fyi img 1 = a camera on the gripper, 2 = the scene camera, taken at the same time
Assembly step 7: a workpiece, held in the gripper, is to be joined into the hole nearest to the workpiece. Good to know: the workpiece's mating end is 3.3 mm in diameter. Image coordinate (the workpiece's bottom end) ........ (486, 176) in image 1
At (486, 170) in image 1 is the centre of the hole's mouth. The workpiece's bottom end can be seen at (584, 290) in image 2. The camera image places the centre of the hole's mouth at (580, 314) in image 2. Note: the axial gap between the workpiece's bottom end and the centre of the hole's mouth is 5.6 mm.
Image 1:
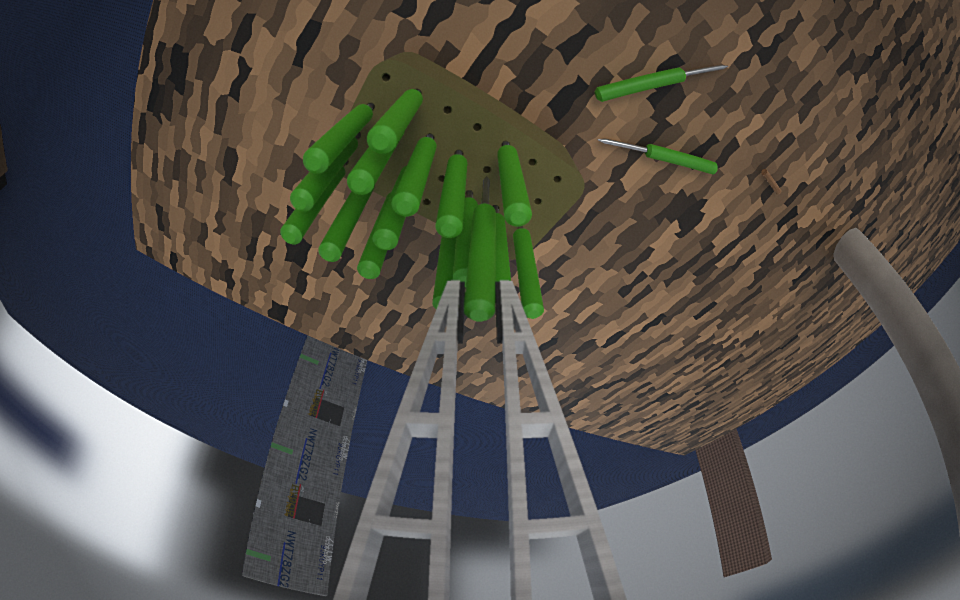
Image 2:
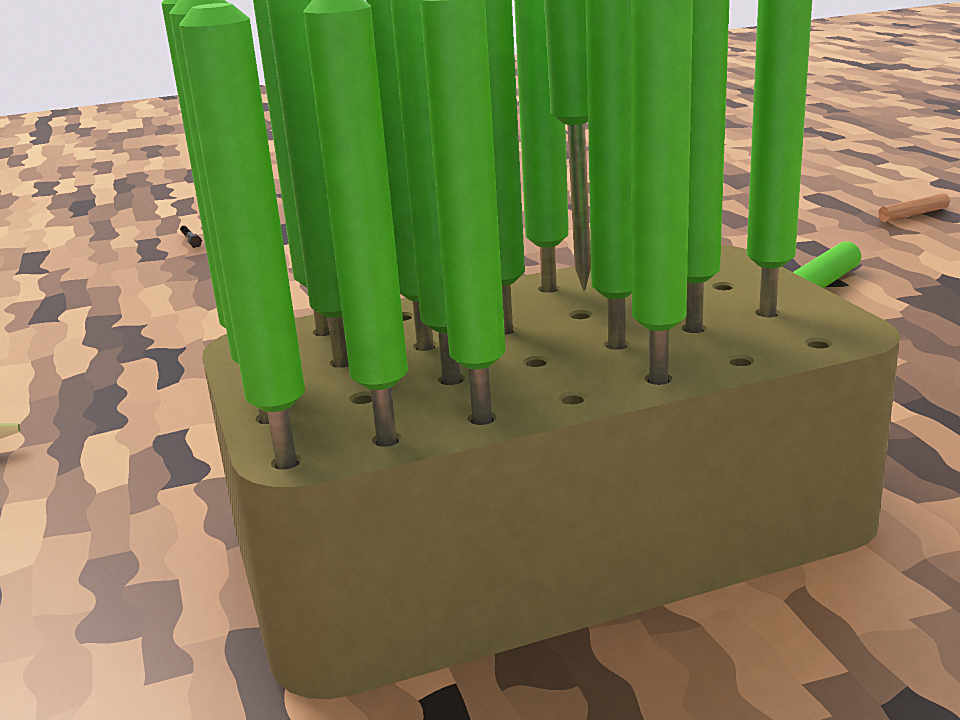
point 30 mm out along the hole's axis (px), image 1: (487, 197)
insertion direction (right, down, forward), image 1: [0.00, -0.70, 0.71]
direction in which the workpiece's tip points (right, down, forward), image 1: [0.04, -0.70, 0.71]
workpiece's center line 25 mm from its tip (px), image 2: (578, 169)
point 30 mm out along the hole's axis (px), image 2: (577, 170)
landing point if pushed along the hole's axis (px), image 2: (584, 315)
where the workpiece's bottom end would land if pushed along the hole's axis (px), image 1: (486, 172)
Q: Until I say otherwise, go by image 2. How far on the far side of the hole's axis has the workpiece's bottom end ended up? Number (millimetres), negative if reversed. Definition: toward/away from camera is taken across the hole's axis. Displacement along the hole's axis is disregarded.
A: -0.6
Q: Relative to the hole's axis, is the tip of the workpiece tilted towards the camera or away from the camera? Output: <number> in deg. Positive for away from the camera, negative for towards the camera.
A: 2
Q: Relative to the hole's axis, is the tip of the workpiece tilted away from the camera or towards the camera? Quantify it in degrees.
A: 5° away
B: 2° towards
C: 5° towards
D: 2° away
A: D
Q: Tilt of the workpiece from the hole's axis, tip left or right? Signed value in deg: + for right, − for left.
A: 1
